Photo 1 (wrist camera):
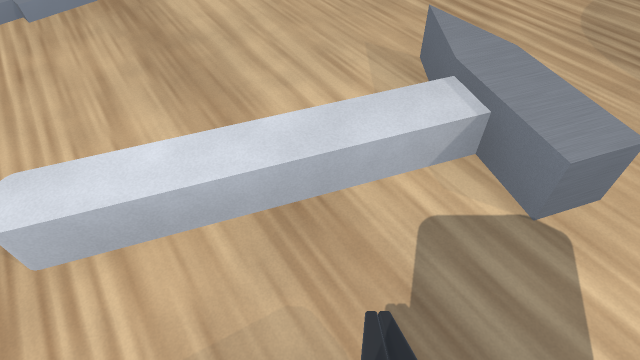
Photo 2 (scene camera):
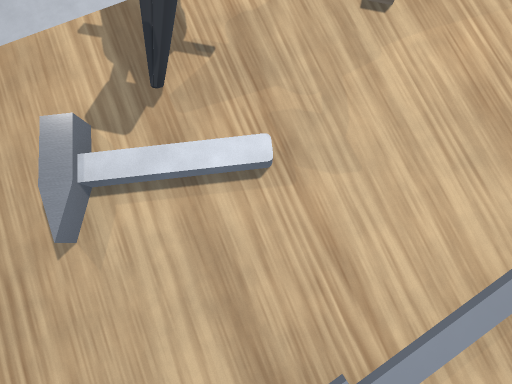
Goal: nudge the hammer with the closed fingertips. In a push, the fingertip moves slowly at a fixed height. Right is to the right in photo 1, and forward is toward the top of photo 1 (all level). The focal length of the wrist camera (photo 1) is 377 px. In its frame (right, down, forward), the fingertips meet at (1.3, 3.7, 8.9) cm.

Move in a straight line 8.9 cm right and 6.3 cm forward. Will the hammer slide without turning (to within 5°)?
No.

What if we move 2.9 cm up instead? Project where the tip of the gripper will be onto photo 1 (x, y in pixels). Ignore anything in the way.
(389, 276)

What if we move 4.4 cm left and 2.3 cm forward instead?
(211, 253)

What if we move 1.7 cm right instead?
(450, 335)
